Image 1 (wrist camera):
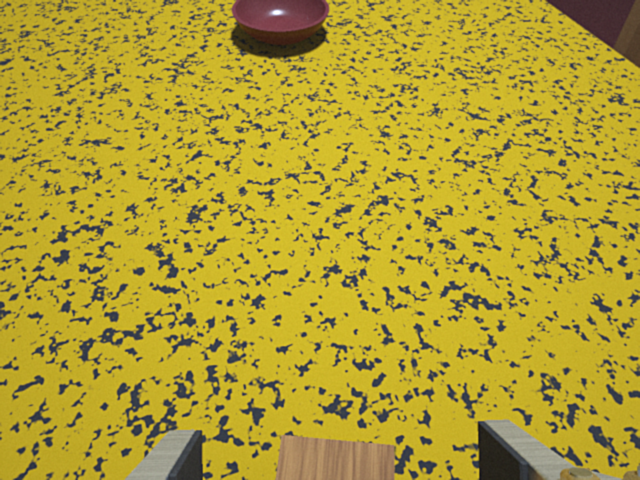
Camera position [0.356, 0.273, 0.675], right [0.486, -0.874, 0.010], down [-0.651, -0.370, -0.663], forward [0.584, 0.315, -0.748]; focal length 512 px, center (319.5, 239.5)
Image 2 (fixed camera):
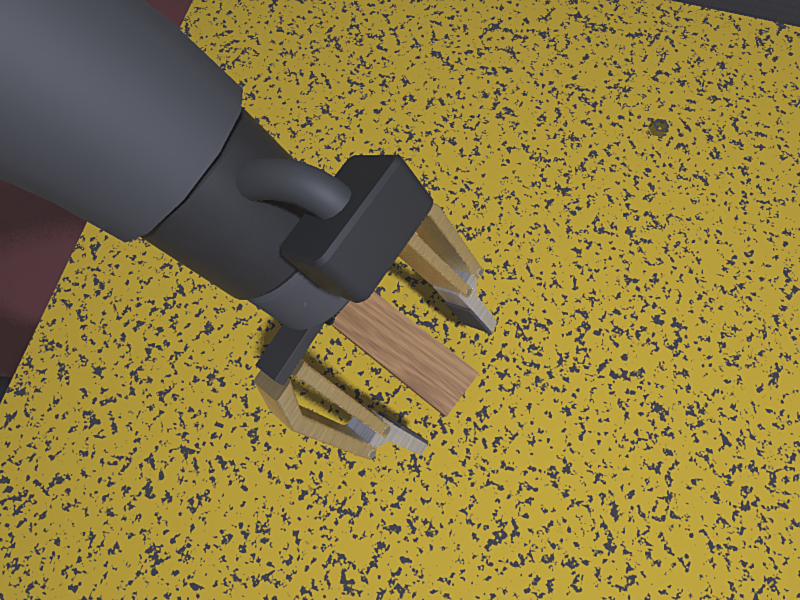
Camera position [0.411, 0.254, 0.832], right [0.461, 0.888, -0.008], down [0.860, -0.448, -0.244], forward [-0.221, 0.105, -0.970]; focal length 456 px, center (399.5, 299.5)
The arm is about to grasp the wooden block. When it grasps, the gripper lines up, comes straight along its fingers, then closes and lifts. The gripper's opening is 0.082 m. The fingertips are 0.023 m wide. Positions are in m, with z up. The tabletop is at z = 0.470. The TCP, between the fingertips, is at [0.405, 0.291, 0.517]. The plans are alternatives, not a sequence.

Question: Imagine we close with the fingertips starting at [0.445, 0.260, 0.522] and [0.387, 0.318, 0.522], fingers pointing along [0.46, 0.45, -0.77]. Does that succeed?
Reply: No

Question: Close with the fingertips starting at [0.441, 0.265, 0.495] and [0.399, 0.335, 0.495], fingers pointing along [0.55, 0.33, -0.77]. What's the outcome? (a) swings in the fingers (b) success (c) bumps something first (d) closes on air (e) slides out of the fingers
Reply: b

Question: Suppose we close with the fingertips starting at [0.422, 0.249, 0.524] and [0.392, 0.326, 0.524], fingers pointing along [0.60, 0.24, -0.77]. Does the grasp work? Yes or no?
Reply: No

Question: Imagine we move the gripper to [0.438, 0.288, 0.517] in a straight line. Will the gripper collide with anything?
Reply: No.

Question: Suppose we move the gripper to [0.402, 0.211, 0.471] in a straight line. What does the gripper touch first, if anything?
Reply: The wooden block

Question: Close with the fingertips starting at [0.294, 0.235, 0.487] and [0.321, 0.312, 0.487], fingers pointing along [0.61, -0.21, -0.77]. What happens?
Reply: A finger catches its edge, and pushes it aside.

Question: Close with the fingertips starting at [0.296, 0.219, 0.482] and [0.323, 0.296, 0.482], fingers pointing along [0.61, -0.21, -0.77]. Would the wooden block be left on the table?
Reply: Yes.

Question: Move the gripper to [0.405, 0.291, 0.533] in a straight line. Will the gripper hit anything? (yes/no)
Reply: no

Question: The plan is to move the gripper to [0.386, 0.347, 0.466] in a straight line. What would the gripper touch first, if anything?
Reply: The wooden block
